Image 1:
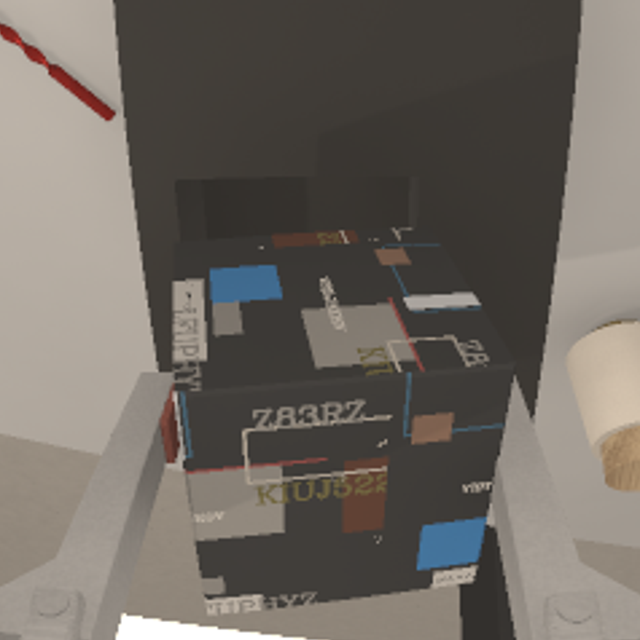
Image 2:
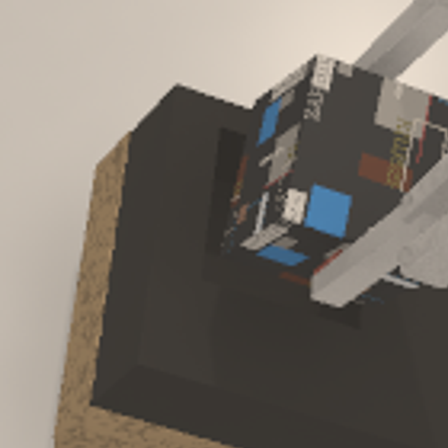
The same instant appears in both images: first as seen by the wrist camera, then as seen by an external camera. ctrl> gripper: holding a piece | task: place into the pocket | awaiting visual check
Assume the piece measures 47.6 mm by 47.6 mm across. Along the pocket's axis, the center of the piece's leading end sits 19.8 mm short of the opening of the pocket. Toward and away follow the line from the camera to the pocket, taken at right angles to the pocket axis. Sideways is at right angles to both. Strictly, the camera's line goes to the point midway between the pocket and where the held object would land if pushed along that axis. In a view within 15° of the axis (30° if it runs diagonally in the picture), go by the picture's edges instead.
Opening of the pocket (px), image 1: [299, 286]
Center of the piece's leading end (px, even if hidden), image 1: [304, 340]
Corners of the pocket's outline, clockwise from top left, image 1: [174, 180], [418, 176], [410, 382], [197, 382]
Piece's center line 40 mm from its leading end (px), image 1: [339, 474]
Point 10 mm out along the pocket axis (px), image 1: [295, 307]
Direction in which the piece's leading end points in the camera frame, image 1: [-0.19, -0.59, 0.78]
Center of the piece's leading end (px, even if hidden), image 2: [312, 204]
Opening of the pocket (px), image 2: [289, 227]
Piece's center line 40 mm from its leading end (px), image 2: [371, 168]
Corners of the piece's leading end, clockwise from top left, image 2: [255, 104], [400, 154], [371, 305], [221, 256]
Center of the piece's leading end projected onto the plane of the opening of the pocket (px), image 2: [281, 231]
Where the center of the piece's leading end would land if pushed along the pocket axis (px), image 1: [309, 294]
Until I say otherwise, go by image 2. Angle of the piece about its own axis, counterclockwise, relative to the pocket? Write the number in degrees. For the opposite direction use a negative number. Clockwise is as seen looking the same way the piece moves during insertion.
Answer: -2
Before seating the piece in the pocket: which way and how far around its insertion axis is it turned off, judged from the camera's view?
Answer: clockwise 2°
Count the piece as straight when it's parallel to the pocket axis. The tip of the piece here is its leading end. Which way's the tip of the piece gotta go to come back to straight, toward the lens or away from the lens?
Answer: Toward
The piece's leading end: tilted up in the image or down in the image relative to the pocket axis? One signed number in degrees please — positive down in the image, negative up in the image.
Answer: -4
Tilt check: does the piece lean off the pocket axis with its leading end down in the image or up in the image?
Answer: Up
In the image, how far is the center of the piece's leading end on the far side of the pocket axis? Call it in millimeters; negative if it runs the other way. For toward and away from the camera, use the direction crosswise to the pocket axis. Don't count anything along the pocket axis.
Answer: -3.1
